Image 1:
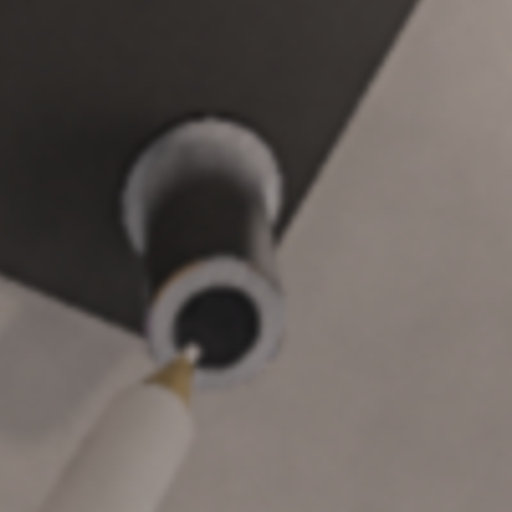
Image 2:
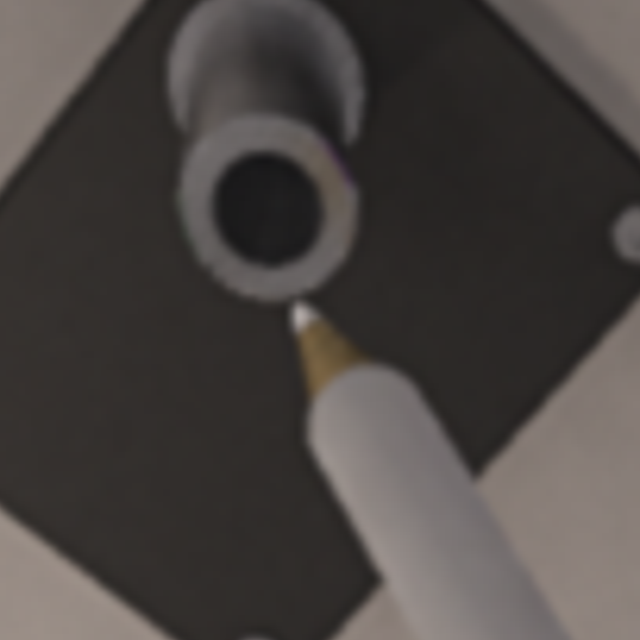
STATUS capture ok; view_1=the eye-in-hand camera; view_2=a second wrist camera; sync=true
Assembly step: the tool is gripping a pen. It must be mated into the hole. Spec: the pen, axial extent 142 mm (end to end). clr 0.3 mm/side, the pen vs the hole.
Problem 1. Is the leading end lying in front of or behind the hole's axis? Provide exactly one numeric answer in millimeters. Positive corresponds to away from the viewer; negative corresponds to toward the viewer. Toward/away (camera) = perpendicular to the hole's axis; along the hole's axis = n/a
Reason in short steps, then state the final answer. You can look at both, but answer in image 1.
Image 1: leading end at [191, 350], hole at [216, 328]
Image 2: leading end at [299, 308], hole at [268, 210]
Let g be the gap along the axis, d the offset away from image 1's camera, and s the offset to the right in image 1
s ≈ -2.9 mm
In image 1 it looks 1.7 mm out along the axis: 0.37 g + 0.93 d + 0.01 s = 1.7
In image 2 it looks 7.7 mm out along the axis: 0.27 g - 0.96 d - 0.06 s = 7.7
Solving: g = 14.3 mm, d = -3.8 mm
Answer: -3.8
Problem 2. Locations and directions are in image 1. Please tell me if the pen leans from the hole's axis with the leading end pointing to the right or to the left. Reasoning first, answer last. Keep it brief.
Leading end at [191, 350]
30 mm back along its center line: [127, 458]
If it were straight, that would be at [202, 470]
The difference has a component of 73.6 px to the left
At about 10.48 px/mm, that's 73.6 / 10.48 = 7.0 mm
Its tail end leans asin(7.0 / 30) = 13° that way, so its leading end points to the right
Answer: Right
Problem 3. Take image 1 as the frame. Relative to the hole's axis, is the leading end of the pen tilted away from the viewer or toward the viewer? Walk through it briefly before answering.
Leading end at [191, 350]
30 mm back along its center line: [127, 458]
If it were straight, that would be at [202, 470]
The difference has a component of 21.2 px toward the viewer
At about 9.42 px/mm, that's 21.2 / 9.42 = 2.3 mm
Its tail end leans asin(2.3 / 30) = 4° that way, so its leading end points away from the viewer
Answer: Away
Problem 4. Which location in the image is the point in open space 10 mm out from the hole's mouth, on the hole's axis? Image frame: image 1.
[220, 363]
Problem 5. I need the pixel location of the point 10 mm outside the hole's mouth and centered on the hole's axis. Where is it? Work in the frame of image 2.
[268, 243]
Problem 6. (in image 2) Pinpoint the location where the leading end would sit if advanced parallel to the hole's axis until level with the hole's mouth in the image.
[297, 258]
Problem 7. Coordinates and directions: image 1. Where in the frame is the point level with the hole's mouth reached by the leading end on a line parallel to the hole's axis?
[187, 301]
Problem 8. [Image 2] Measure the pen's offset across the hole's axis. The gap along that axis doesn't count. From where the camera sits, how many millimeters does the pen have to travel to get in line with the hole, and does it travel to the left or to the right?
2.5 mm, to the left
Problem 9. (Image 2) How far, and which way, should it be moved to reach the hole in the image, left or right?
2.5 mm left
